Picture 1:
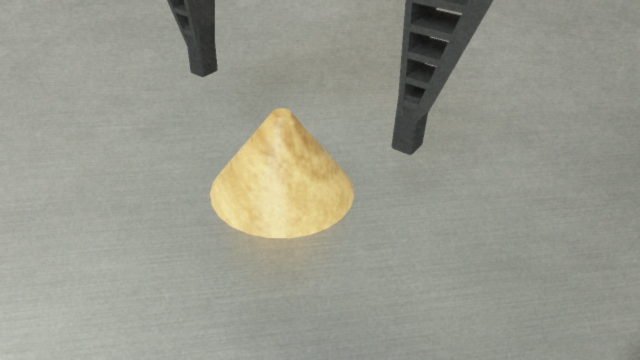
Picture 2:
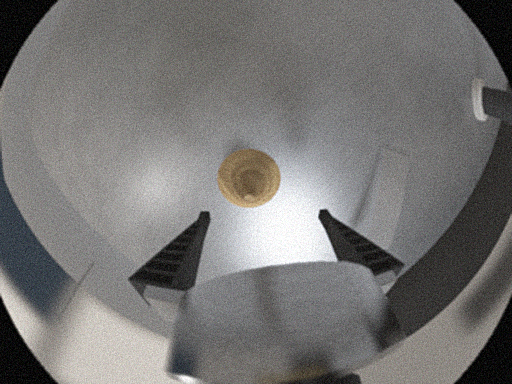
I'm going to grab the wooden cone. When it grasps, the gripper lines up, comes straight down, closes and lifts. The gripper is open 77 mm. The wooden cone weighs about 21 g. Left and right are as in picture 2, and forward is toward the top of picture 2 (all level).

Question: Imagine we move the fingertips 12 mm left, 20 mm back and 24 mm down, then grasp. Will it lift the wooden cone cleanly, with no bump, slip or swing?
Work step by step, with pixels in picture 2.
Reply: Open fingertips: [206, 219] and [293, 218]
Their height above the table: 22 mm
Way in: clear.
Between the pads: nothing. They close 11 mm to the side of it.
Answer: No.

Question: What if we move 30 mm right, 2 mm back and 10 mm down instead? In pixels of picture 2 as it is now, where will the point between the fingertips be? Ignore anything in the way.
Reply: [303, 209]

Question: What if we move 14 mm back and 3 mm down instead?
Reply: [264, 228]

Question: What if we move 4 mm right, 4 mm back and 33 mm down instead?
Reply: [267, 197]

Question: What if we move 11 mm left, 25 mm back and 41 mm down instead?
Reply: [249, 213]

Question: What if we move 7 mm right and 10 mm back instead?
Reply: [275, 226]

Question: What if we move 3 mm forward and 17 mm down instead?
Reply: [264, 199]

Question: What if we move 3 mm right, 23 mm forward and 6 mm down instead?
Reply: [269, 180]

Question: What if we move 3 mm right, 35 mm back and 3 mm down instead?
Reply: [267, 248]
